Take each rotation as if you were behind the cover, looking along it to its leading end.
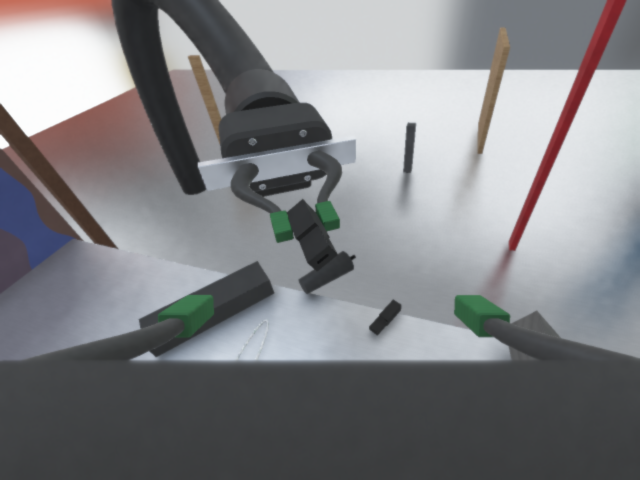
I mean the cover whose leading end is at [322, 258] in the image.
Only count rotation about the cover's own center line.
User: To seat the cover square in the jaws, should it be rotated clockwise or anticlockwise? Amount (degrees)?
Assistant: anticlockwise, 31°
